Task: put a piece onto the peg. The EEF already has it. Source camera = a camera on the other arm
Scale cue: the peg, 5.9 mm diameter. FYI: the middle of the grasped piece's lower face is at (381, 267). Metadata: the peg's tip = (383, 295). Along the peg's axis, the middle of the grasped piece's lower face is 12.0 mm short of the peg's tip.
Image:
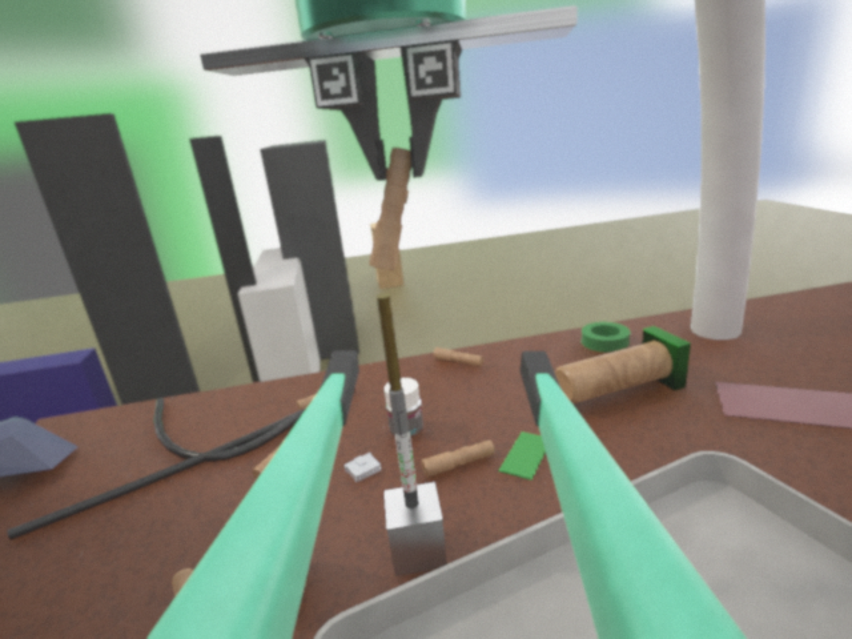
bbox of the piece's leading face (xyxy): [368, 264, 394, 270]
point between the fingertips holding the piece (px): (400, 178)
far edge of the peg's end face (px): (382, 293)
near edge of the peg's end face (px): (383, 297)
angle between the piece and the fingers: 20°
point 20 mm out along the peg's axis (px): (376, 250)
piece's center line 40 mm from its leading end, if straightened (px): (368, 169)
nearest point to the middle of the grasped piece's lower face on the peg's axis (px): (379, 268)
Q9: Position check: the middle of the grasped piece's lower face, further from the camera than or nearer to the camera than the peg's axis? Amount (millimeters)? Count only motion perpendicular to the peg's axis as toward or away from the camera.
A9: further, 1 mm
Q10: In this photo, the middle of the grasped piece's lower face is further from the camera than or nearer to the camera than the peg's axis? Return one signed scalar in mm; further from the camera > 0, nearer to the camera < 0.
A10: +1
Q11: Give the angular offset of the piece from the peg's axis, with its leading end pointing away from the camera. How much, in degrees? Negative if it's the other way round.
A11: -10
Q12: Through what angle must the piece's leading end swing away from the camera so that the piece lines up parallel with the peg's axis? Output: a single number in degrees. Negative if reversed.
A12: +10
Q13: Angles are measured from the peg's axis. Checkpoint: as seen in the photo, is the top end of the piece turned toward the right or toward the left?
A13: right
